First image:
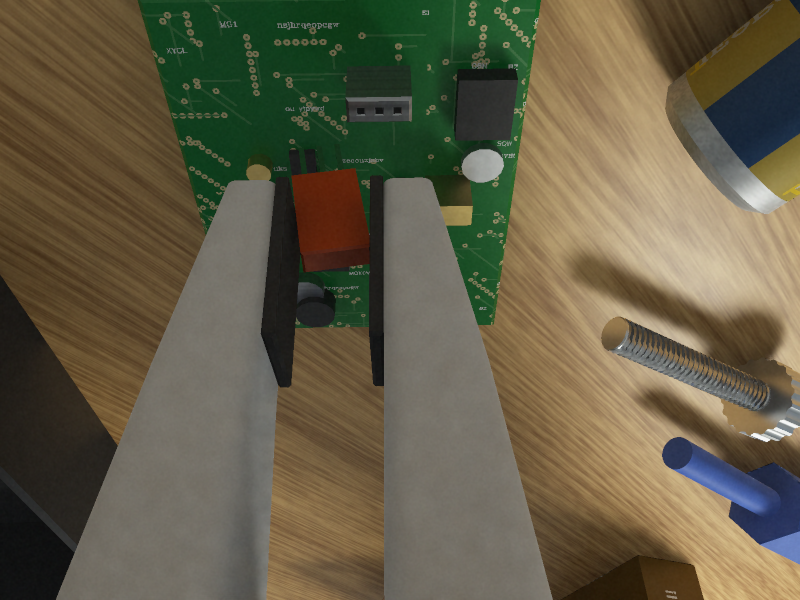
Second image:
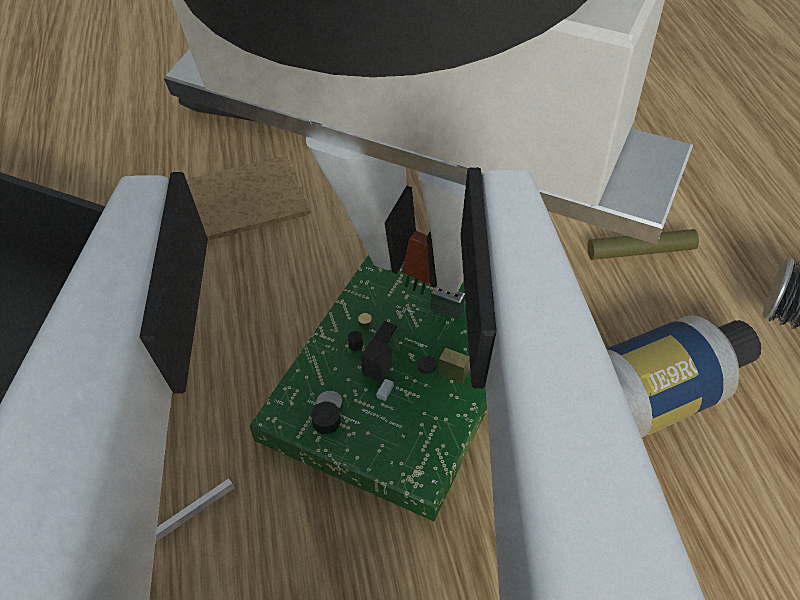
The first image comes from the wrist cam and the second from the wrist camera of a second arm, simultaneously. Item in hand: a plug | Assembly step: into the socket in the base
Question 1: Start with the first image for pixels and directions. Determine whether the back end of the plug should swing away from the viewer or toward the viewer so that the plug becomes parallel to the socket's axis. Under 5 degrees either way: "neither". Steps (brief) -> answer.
If it were straight, the plug would be seen about 37° from end-on
It's seen about 37° from end-on
Its back end leans 37 - 37 = 0°
=> neither
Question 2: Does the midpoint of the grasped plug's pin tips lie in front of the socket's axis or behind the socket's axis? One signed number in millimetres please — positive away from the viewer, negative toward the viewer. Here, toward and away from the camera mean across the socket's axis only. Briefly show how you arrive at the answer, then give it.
The first image: tip at (319, 148), socket at (379, 111)
The second image: tip at (414, 290), socket at (448, 292)
Let g be the gap along the axis, d the offset away from the first image's camera, and s the offset to the right in the first image
s ≈ -8.2 mm
In the first image it looks 5.2 mm out along the axis: 0.57 g + 0.82 d + 0.06 s = 5.2
In the second image it looks 0.0 mm out along the axis: 0.65 g - 0.68 d - 0.34 s = 0.0
Solving: g = 1.7 mm, d = 5.7 mm
=> 5.7
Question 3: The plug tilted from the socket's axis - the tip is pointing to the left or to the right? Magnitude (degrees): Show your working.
Tip at (319, 148)
20 mm back along its center line: (334, 245)
If it were straight, that would be at (309, 247)
The difference has a component of 24.9 px to the right
At about 8.04 px/mm, that's 24.9 / 8.04 = 3.1 mm
Its back end leans asin(3.1 / 20) = 9° that way, so its tip points to the left
=> 9 degrees left
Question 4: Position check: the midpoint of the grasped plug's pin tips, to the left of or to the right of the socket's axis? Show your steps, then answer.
Tip at (319, 148), socket at (379, 111)
Gap along the axis ≈ 1.7 mm
Pushed straight in, it lands at (319, 140)
Its miss has a component of 57.7 px to the left
Scale that way ≈ 7.06 px/mm
Offset = 57.7 / 7.06 = 8.2 mm
=> left
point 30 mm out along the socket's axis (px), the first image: (378, 267)
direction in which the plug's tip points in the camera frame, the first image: [-0.17, -0.74, 0.65]
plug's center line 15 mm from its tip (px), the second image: (422, 257)
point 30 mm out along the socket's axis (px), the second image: (452, 218)
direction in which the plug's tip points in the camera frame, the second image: [-0.13, 0.58, 0.80]
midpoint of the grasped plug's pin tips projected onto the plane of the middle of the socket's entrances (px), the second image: (414, 293)
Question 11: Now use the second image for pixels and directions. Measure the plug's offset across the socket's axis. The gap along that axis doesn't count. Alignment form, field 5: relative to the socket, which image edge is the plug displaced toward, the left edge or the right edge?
Left edge
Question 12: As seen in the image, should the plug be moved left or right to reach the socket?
Right
